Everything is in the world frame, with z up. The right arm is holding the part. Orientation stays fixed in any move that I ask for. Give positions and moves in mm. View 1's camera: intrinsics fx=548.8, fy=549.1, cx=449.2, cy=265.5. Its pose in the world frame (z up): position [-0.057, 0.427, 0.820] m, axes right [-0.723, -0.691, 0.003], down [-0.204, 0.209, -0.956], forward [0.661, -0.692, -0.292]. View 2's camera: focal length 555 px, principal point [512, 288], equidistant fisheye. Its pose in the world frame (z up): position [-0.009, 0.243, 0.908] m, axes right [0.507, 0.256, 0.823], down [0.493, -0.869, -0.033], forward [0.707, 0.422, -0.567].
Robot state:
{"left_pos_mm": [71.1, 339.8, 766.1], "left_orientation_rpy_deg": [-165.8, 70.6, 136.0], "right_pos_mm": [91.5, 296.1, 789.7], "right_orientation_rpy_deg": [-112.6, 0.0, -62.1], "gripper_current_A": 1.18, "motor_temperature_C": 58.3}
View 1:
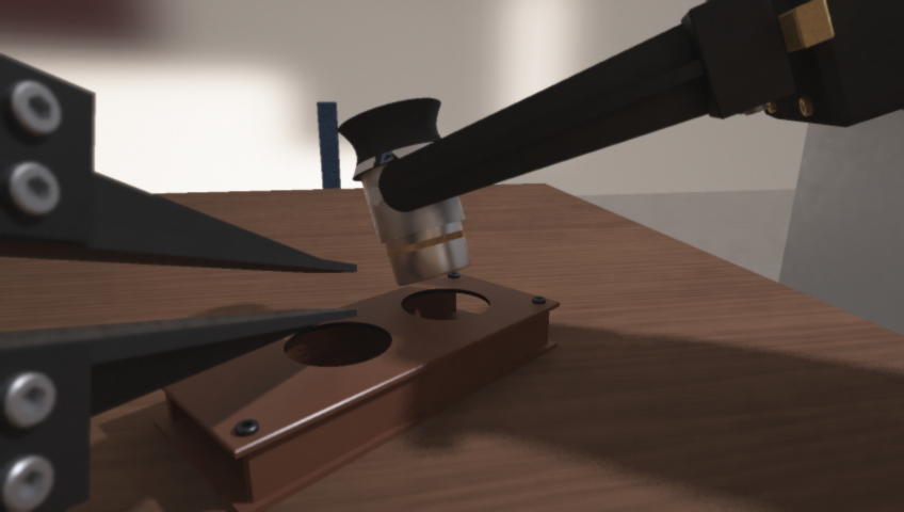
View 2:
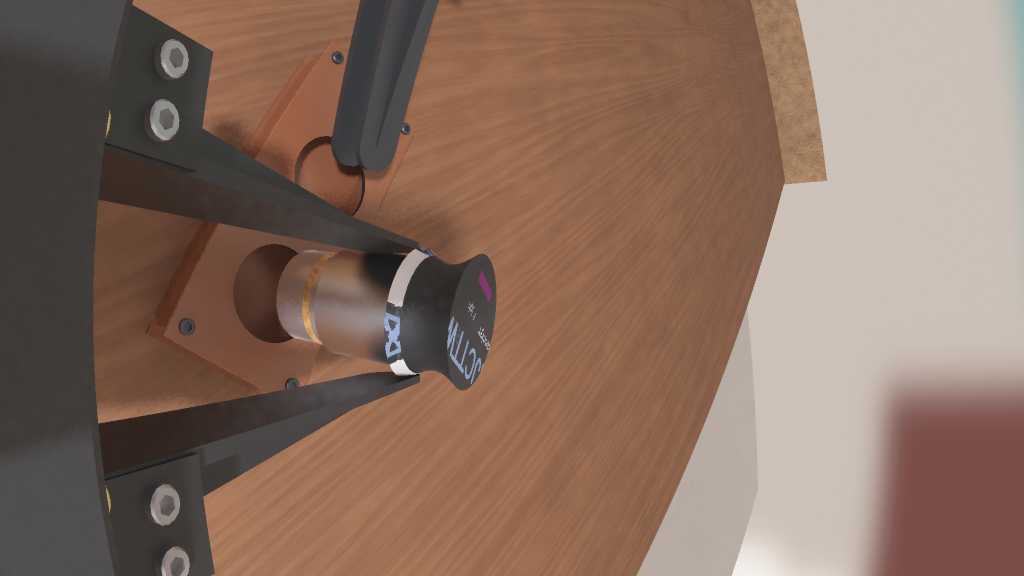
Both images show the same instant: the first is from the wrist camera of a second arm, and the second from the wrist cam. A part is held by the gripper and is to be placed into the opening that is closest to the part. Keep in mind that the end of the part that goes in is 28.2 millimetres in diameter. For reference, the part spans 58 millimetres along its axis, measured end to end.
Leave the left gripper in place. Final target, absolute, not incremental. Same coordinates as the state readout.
[71.1, 339.8, 766.1]
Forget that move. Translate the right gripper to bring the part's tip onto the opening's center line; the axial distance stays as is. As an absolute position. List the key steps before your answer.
Now at [91.5, 296.1, 789.7]
Move by [-3.8, -1.6, 0.0]
x: 91.5 - 3.8 = 87.7
y: 296.1 - 1.6 = 294.5
z: 789.7 + 0.0 = 789.7
Final answer: [87.7, 294.5, 789.7]
